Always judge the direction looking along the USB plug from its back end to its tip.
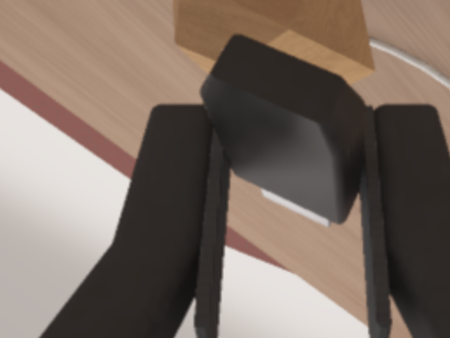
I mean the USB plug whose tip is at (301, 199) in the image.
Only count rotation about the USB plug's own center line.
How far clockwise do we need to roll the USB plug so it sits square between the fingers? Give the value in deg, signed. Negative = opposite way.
-26
